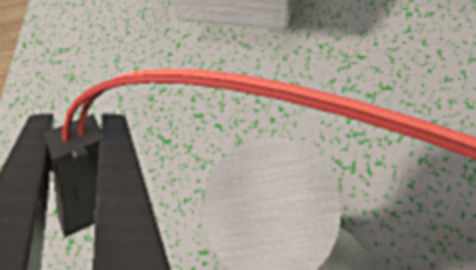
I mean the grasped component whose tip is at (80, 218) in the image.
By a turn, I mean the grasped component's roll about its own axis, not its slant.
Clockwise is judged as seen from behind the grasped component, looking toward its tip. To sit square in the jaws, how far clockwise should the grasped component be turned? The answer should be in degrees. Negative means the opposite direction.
24
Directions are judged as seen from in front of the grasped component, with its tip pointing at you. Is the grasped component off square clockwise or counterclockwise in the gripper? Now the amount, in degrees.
Clockwise, 24 degrees
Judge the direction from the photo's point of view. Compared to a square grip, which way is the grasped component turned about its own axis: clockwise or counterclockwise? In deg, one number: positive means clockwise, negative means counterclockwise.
-24
